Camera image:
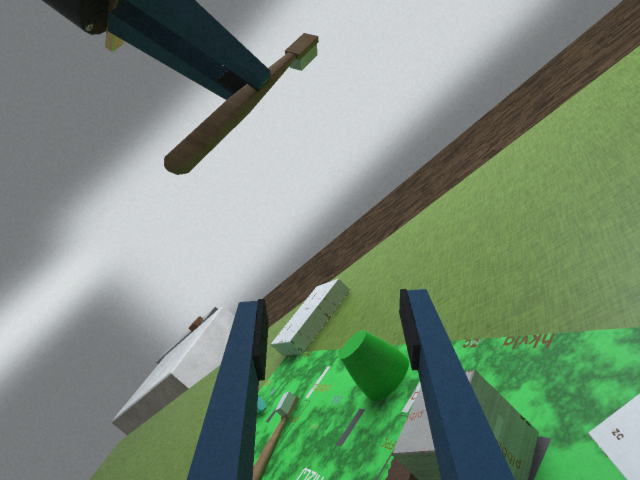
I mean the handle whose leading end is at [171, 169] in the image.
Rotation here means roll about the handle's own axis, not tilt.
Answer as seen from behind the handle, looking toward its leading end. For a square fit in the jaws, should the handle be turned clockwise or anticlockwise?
anticlockwise

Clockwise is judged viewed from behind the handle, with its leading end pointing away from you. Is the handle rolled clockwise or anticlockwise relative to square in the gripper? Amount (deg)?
clockwise, 30°

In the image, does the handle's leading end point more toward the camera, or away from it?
toward
